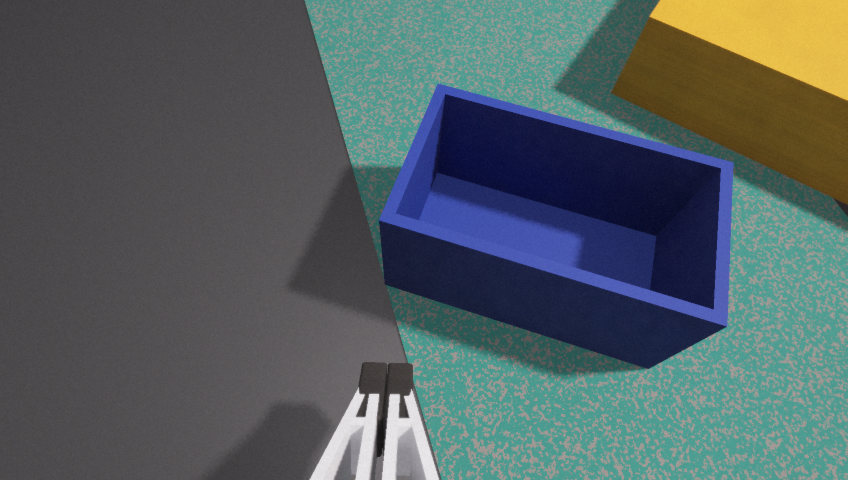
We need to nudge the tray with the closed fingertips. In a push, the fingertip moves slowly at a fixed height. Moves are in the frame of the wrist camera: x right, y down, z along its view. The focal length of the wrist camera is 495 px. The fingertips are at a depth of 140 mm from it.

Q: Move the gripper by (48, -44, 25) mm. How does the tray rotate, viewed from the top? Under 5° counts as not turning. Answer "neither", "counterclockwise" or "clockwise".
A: neither

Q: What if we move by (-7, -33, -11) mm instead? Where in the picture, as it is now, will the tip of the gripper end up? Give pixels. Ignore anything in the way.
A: (356, 267)

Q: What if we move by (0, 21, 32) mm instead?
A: (394, 415)

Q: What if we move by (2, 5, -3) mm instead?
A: (392, 402)

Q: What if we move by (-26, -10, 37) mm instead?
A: (321, 324)

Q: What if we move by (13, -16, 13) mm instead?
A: (432, 317)

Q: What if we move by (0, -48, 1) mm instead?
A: (388, 211)
